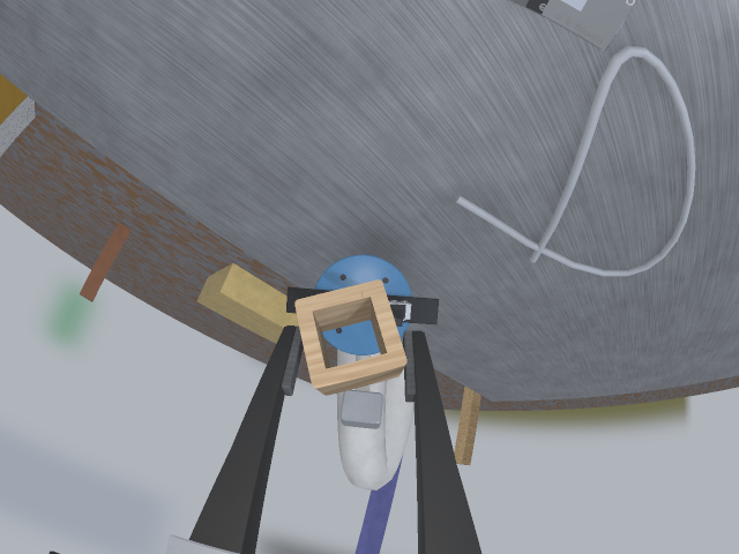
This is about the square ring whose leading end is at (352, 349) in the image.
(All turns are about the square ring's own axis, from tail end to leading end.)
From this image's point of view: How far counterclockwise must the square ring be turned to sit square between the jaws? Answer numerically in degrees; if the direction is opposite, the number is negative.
-18

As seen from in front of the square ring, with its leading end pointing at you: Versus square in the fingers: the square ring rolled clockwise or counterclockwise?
Clockwise

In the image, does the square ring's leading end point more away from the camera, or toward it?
Away

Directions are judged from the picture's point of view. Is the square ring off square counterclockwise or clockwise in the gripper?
Counterclockwise

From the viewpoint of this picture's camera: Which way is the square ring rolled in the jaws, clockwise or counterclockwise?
Counterclockwise
